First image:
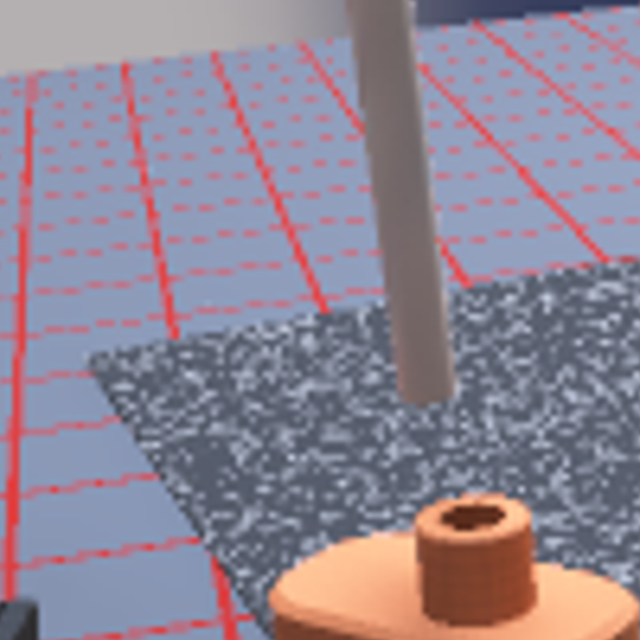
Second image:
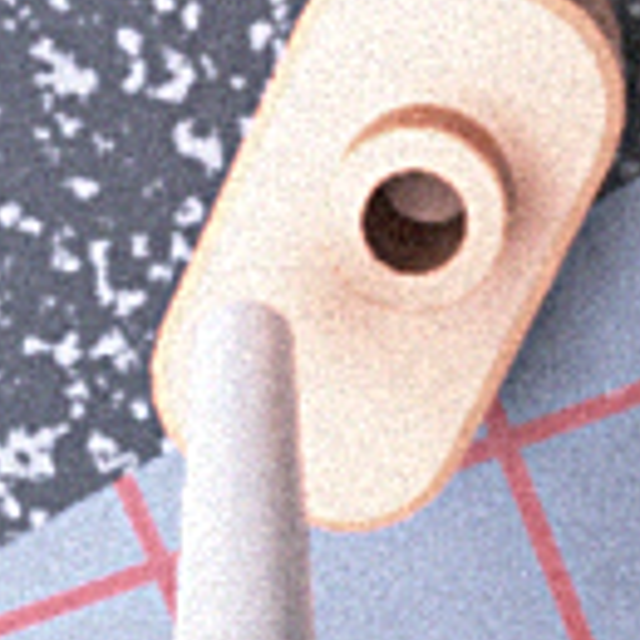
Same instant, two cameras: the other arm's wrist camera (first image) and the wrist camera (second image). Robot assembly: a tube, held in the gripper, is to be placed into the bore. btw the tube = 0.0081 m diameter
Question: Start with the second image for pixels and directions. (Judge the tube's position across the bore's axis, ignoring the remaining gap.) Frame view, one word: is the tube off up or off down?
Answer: down

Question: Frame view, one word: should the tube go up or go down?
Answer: up

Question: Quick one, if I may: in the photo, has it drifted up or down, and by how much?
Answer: Down, 7.8 mm

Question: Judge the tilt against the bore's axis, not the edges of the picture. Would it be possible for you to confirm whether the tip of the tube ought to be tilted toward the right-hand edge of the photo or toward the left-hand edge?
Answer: It ought to be tilted toward the right-hand edge.

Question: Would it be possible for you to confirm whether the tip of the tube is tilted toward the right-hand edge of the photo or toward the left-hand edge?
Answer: It is tilted toward the left-hand edge.

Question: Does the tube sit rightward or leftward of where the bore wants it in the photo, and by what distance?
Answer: Leftward, 12.5 mm

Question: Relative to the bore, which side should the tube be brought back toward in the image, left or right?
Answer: Right
